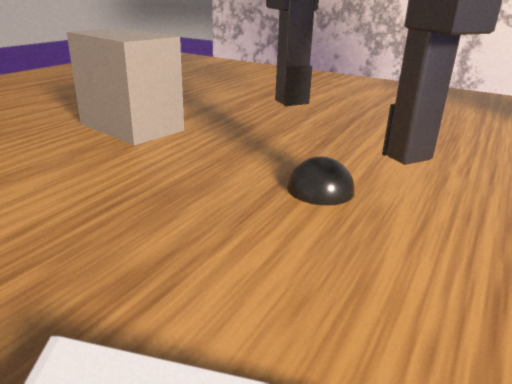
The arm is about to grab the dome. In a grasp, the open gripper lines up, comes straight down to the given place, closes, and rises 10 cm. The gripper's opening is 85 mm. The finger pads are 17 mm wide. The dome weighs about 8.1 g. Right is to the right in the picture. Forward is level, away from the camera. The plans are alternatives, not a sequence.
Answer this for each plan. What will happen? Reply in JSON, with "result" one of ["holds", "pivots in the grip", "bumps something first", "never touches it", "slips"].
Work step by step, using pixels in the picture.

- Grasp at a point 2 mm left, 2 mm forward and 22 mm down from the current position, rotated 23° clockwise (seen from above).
Open fingertips: (316, 138) and (350, 198)
Their height above the table: 14 mm
Way in: clear.
The fingers overlap it by 4 mm from their tips.
They meet a corner or a slope.
That's too steep for friction to hold.
Answer: {"result": "slips"}

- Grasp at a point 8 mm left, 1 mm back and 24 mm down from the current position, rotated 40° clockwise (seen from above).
Open fingertips: (309, 202) and (327, 142)
Their height above the table: 13 mm
Way in: clear.
The fingers overlap it by 6 mm from their tips.
They meet a corner or a slope.
That's too steep for friction to hold.
Answer: {"result": "slips"}
